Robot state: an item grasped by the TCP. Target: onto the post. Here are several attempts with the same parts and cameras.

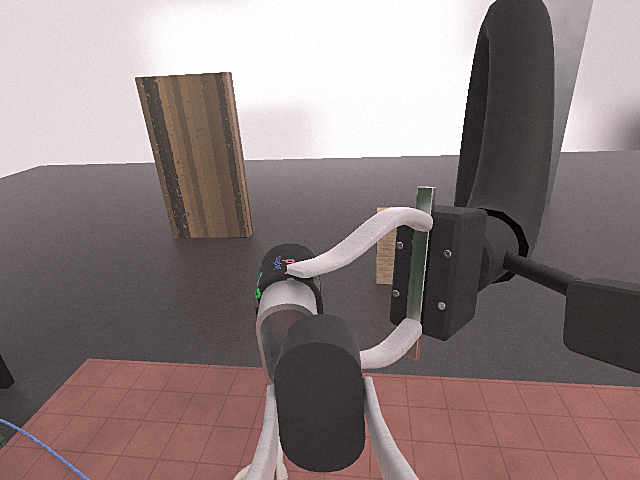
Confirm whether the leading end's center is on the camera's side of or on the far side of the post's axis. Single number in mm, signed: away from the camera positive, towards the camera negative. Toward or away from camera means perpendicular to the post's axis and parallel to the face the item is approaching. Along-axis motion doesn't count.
6.3
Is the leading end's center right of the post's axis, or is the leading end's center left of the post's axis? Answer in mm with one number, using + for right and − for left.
12.1
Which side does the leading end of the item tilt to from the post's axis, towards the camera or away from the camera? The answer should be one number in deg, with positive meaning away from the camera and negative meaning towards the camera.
9
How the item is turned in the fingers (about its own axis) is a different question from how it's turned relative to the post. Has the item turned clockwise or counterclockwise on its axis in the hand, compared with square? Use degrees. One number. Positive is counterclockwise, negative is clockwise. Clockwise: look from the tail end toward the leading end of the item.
0
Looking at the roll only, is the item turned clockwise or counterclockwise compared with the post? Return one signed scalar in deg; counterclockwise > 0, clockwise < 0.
-3
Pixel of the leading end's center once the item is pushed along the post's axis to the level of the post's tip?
(322, 363)

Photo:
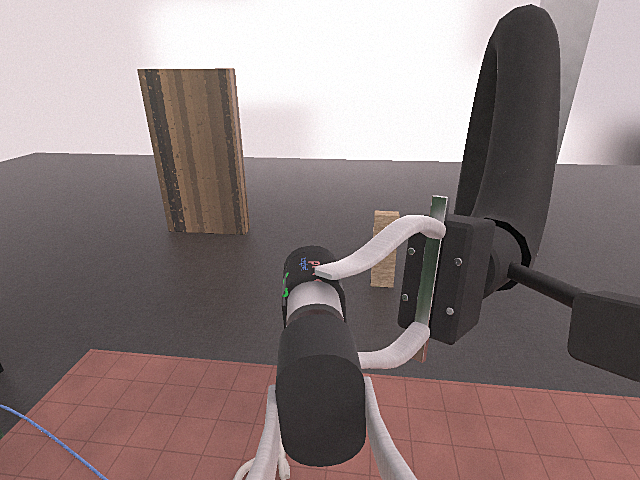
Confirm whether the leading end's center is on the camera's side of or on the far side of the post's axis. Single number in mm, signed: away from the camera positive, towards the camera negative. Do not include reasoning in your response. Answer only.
0.0
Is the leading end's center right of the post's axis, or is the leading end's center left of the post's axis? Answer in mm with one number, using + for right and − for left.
0.0
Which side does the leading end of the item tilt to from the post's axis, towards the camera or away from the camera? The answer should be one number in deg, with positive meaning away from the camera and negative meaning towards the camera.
0
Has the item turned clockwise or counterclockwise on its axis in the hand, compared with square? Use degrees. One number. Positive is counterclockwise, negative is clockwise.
0
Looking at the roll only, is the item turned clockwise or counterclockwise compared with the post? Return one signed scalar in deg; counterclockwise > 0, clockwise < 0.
0
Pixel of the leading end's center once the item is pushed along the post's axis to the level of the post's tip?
(317, 348)

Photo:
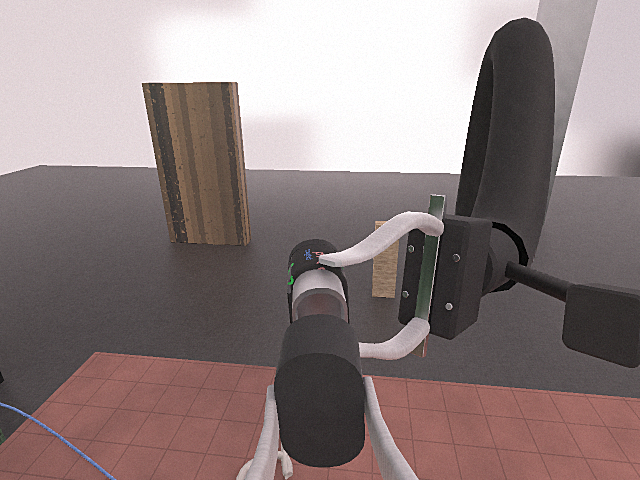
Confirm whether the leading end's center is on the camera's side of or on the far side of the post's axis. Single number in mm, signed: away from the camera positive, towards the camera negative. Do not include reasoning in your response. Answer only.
2.4
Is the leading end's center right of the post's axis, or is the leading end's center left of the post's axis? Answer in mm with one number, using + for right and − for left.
-1.0
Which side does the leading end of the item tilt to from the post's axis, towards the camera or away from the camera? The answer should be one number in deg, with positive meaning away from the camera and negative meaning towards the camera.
0
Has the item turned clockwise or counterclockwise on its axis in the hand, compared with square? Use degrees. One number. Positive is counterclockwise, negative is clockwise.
0
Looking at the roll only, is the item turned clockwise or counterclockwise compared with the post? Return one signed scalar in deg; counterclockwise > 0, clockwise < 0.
0
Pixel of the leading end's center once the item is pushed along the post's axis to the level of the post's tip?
(319, 337)

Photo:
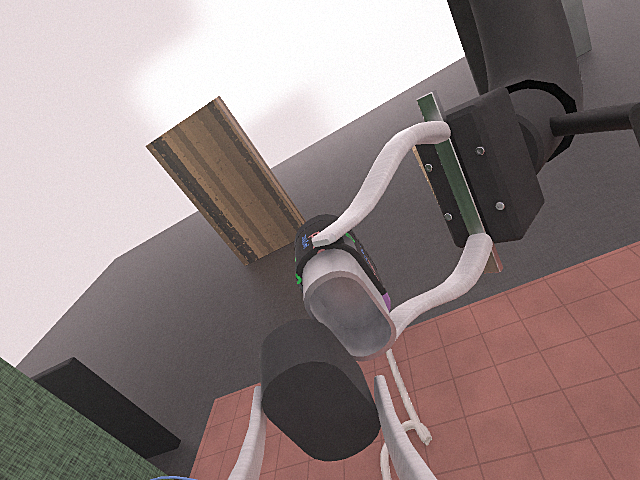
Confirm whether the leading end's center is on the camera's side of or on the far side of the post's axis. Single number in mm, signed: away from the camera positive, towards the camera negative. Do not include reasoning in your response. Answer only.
17.3
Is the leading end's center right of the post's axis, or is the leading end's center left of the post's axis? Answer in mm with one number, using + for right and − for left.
-16.9
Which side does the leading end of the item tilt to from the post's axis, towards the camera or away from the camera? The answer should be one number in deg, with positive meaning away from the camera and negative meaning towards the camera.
-1
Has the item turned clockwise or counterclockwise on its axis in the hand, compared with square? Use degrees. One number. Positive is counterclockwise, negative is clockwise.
29
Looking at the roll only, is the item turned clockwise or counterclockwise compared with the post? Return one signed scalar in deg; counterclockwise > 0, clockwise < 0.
-1
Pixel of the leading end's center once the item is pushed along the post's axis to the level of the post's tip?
(313, 363)

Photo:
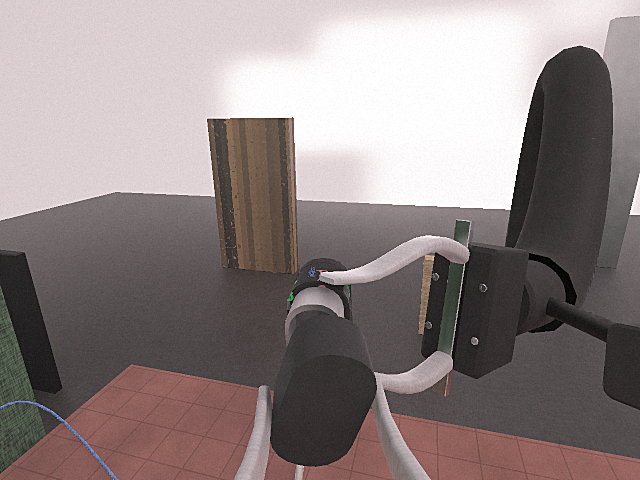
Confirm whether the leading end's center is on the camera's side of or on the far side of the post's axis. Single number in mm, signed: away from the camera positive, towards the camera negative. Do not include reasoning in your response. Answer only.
-0.6
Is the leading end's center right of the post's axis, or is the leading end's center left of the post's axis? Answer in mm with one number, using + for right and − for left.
2.5
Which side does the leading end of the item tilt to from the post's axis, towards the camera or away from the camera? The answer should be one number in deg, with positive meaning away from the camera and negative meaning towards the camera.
-5
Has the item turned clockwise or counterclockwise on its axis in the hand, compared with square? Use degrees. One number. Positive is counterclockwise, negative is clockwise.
-22
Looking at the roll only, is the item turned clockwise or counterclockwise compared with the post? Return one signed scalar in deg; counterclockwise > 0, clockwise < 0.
-22
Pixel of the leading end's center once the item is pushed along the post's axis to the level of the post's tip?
(321, 351)

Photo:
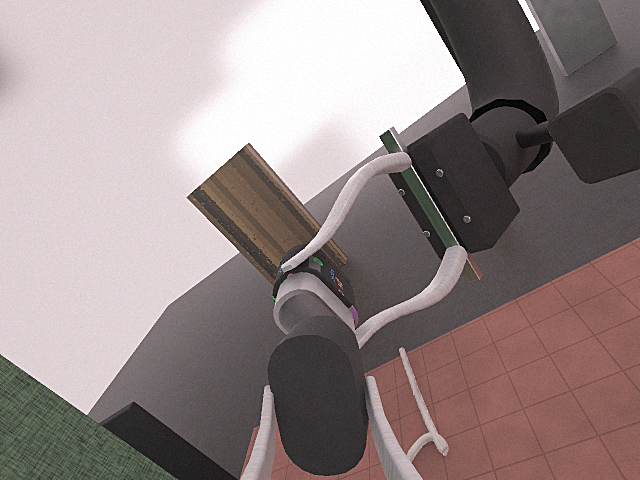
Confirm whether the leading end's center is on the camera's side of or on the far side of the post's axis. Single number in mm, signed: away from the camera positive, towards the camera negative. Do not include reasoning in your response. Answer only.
5.4
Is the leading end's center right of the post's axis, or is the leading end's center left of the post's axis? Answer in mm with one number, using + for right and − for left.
4.6
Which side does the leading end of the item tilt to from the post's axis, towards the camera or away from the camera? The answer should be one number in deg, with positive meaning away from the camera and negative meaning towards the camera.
13
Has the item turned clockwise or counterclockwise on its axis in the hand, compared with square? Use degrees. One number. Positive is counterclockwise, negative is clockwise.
7
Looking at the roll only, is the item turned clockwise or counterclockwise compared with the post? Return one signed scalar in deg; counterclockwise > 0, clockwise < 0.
-29
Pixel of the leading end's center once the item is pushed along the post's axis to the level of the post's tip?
(326, 339)

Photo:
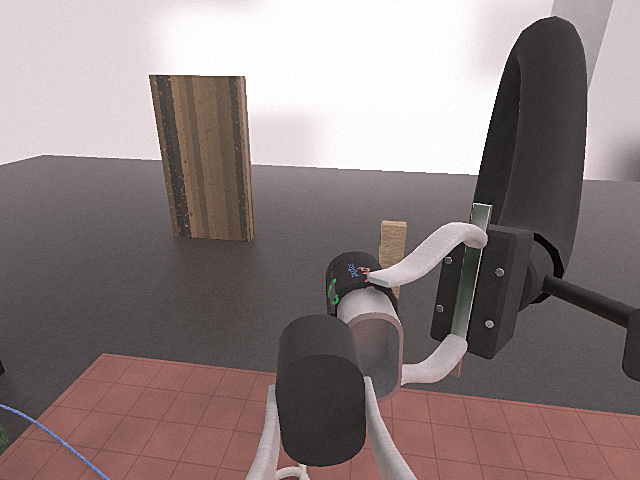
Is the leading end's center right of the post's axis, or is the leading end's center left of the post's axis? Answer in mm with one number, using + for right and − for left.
-20.6
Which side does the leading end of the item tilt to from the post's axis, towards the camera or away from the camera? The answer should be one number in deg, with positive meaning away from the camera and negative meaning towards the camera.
-1
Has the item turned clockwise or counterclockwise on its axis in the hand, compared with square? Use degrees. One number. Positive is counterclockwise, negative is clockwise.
0
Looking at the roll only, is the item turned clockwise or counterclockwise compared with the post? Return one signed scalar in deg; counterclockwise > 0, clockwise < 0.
1
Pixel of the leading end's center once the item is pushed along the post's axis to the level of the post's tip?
(318, 366)

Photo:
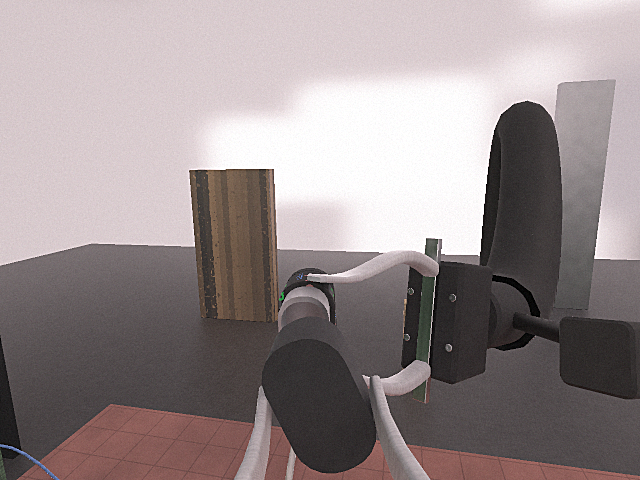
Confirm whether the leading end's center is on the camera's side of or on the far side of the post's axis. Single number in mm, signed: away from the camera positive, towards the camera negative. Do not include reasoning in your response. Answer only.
0.5
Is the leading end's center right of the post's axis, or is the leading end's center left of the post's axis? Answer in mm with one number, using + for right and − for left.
8.6
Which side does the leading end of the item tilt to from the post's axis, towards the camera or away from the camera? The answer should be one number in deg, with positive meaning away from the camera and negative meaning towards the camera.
0
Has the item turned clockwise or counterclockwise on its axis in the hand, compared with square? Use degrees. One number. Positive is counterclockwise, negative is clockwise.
21
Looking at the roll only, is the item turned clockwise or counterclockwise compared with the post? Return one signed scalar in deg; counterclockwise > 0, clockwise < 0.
22
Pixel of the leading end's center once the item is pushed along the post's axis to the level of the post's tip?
(323, 344)
